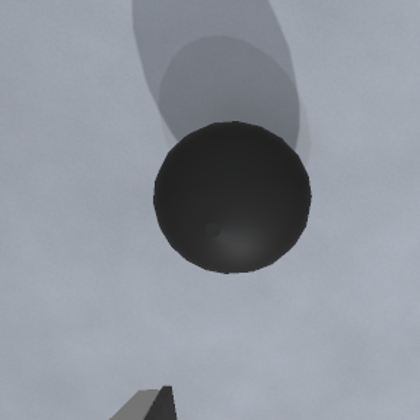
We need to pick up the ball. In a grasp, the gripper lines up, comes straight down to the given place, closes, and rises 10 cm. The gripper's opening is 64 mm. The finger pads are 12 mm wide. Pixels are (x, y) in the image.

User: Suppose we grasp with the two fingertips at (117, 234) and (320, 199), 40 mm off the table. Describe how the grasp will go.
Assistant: It slips out of the fingers as they lift.
